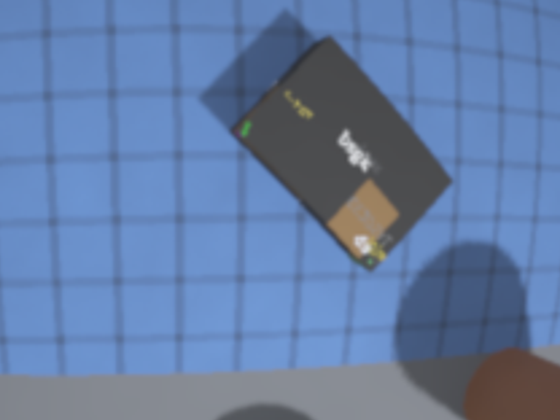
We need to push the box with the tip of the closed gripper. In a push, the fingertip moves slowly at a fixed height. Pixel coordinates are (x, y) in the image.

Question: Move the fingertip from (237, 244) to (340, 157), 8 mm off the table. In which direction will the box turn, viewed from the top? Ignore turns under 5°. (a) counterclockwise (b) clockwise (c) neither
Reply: c
